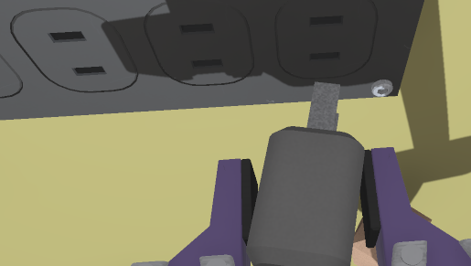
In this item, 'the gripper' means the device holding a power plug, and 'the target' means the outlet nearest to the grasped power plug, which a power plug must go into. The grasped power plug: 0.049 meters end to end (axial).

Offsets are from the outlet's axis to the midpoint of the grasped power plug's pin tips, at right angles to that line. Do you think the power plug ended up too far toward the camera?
No

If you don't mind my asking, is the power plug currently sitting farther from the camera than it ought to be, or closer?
farther

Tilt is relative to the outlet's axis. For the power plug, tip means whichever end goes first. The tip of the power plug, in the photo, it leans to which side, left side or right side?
right

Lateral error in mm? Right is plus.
-1 mm

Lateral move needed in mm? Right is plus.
1 mm

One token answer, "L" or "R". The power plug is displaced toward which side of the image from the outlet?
L
